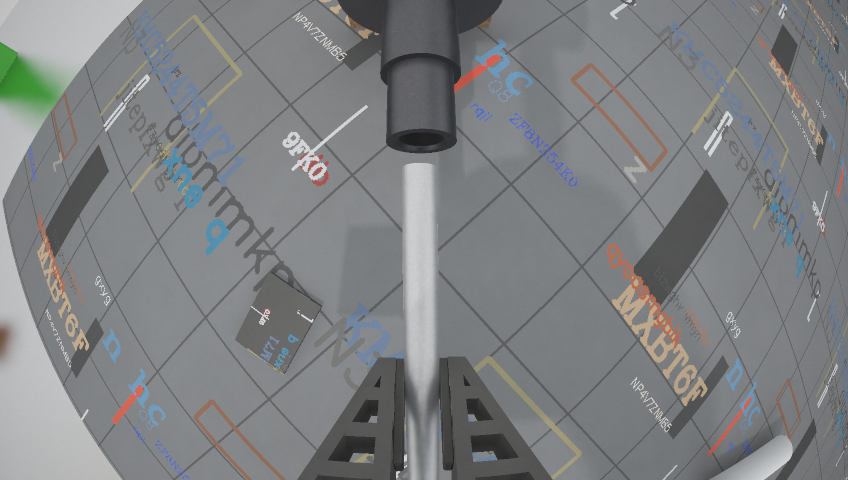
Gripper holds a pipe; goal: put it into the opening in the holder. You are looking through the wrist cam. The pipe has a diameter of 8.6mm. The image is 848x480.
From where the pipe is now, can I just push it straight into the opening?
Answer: Yes. It's lined up and straight, so push it straight in.
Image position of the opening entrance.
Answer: (421, 142)
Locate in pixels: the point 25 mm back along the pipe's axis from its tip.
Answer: (420, 269)
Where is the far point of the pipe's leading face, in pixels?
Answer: (419, 172)
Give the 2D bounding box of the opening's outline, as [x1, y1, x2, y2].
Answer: [398, 133, 444, 149]
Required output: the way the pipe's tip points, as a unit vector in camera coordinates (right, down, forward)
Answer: [-0.01, -1.00, 0.08]
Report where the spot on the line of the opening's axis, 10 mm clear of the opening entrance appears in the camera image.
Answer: (421, 180)
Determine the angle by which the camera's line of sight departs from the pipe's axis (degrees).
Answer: 74
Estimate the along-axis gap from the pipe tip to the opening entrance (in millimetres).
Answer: 7
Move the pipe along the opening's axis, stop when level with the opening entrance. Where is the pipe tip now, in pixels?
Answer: (419, 143)
